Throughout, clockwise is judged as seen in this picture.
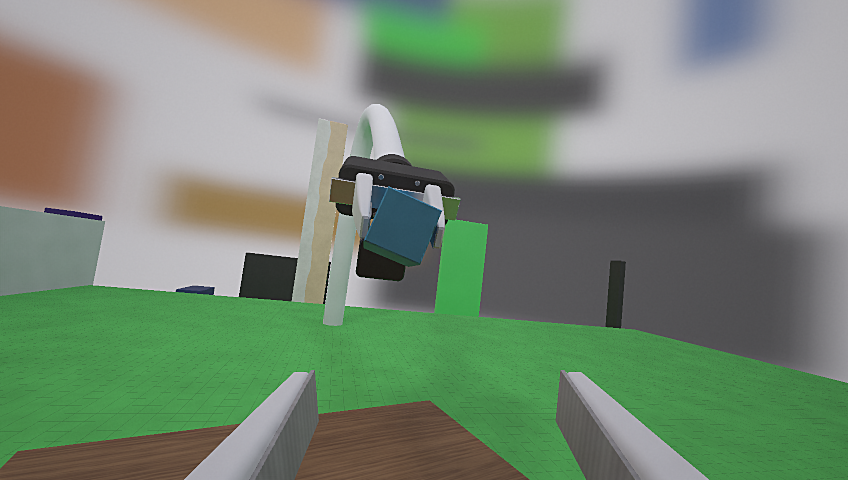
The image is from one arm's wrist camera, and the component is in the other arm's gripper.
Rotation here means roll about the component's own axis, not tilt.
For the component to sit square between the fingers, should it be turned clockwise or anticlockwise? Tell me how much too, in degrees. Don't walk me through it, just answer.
anticlockwise, 16 deg

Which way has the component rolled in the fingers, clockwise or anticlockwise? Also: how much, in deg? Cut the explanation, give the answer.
clockwise, 16 deg
